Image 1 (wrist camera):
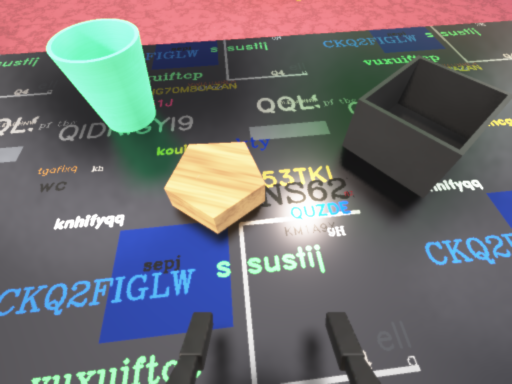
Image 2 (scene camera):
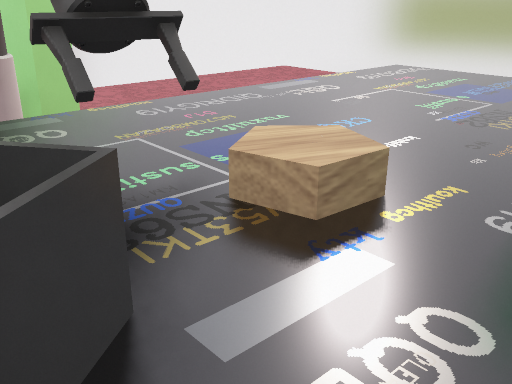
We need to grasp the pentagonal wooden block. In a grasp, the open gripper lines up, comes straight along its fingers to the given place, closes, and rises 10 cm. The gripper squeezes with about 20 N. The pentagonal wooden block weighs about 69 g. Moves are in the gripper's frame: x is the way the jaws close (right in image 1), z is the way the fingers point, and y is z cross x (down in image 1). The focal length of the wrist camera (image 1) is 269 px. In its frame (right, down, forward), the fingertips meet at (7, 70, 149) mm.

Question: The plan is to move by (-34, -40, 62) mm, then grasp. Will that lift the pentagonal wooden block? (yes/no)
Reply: no

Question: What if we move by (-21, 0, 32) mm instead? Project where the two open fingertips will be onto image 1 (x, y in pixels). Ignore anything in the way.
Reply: (189, 284) and (282, 284)

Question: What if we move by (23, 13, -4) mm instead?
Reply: (254, 344) and (367, 344)
